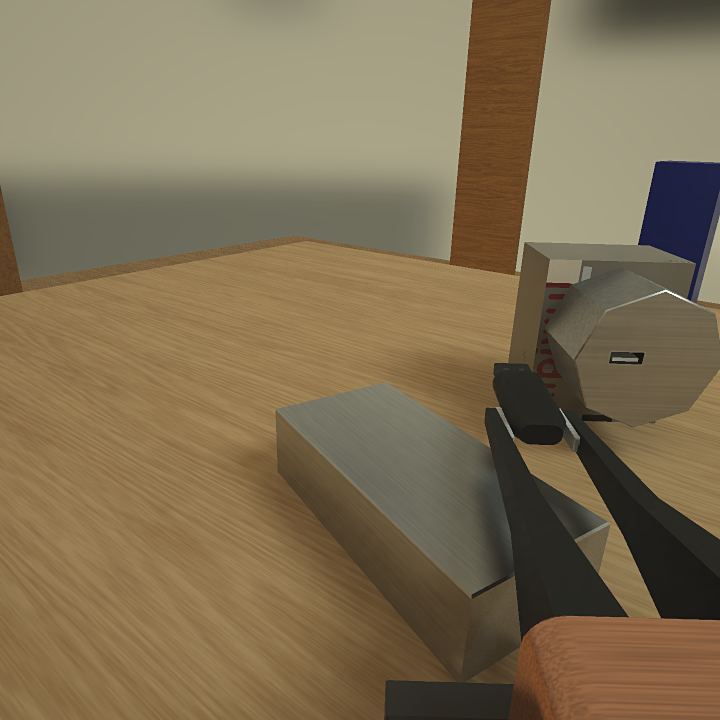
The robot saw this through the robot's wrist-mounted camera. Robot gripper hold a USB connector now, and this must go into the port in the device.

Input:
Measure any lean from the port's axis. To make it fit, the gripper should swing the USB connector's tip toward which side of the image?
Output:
Left

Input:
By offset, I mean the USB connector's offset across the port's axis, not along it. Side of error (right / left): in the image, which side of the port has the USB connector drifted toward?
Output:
Left

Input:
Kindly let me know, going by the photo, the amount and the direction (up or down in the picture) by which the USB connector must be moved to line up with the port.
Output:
Up, 2.1 mm

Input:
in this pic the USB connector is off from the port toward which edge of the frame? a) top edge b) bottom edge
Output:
b

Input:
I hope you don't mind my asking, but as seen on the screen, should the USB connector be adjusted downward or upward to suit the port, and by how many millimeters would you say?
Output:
Upward, 2.1 mm
